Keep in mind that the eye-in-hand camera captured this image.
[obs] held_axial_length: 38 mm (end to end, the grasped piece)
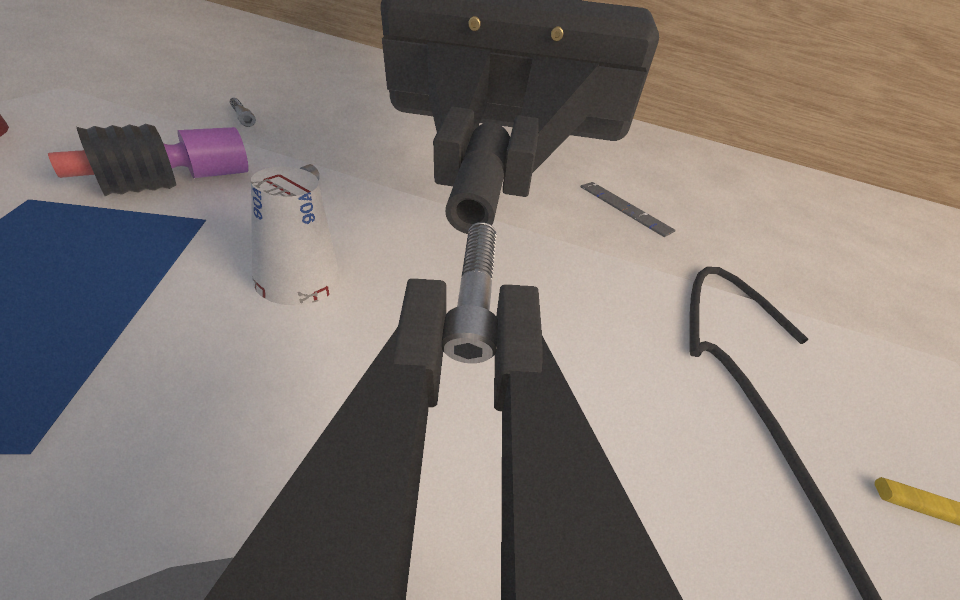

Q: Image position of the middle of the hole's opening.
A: (469, 214)

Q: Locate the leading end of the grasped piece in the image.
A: (482, 232)

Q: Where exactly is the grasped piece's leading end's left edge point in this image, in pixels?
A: (468, 229)

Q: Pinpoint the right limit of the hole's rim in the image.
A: (483, 218)

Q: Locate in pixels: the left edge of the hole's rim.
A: (455, 210)

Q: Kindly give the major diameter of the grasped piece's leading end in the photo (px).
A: 28

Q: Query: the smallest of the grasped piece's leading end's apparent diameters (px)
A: 21

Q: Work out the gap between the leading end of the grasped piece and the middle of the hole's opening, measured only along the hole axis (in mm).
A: 6.5

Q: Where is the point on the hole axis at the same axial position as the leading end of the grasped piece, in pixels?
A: (465, 228)

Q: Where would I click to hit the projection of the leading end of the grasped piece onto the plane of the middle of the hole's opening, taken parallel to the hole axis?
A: (485, 218)

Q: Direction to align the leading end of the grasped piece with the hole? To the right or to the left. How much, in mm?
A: 4.7 mm left

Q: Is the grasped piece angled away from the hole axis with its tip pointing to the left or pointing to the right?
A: Left

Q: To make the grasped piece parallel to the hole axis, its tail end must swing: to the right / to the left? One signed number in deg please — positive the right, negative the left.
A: -5

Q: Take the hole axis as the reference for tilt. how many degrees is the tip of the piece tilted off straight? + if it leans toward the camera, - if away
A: +4°
